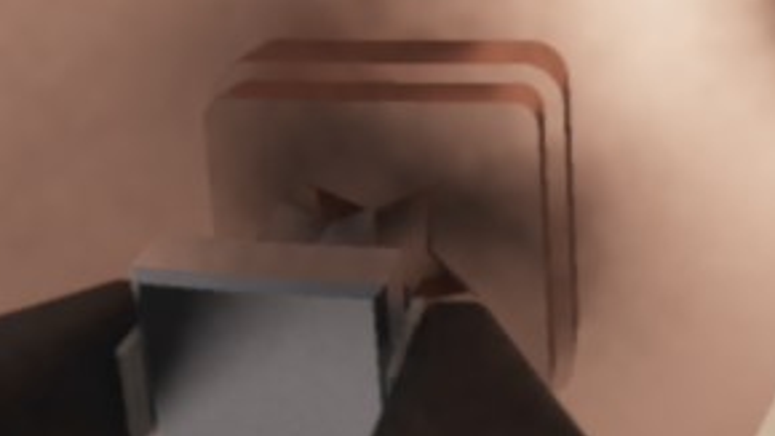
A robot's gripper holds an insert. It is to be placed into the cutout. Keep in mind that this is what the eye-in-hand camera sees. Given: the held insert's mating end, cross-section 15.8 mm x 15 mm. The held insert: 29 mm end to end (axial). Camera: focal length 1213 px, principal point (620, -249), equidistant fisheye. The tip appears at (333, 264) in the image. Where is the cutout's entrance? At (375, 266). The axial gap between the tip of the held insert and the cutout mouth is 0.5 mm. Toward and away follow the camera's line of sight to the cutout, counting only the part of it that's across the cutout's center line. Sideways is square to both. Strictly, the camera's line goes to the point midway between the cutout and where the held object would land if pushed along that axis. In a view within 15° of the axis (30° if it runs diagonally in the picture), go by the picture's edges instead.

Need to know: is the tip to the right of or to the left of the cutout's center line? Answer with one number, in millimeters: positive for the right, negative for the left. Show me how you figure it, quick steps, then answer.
Tip at (333, 264), cutout at (375, 266)
Gap along the axis ≈ 0.5 mm
Pushed straight in, it lands at (334, 262)
Its miss has a component of 38.1 px to the left
Scale that way ≈ 9.9 px/mm
Offset = 38.1 / 9.9 = 3.8 mm
=> -3.8
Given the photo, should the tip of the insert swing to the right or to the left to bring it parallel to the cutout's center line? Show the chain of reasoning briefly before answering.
Tip at (333, 264)
20 mm back along its center line: (287, 351)
If it were straight, that would be at (279, 347)
The difference has a component of 8.5 px to the right
At about 11.67 px/mm, that's 8.5 / 11.67 = 0.7 mm
Its rear end leans asin(0.7 / 20) = 2° that way, so its tip points to the left
=> Right
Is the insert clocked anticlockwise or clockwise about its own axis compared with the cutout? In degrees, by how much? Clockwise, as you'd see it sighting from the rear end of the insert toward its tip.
1 deg clockwise
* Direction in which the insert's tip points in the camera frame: [-0.02, 0.02, 1.00]
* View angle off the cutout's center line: 26 deg
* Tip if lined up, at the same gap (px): (375, 268)
